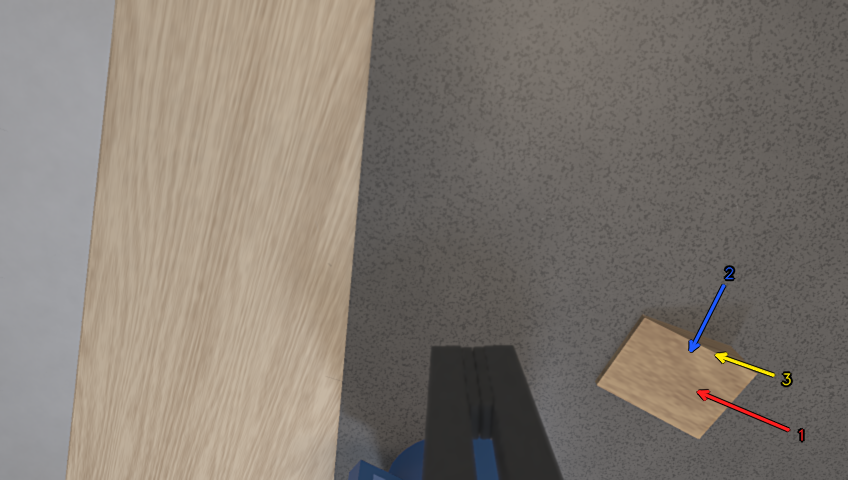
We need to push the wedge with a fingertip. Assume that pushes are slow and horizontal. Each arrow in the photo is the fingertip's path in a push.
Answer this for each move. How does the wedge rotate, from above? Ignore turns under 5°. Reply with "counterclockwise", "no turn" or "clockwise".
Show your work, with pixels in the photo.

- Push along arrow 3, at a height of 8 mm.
Center of mass: (679, 377)
Path: (773, 375) to (717, 355)
Looking along the push, its line passes 20 mm right of the center of mass.
Pushing on the right turns it counterclockwise.
Answer: counterclockwise
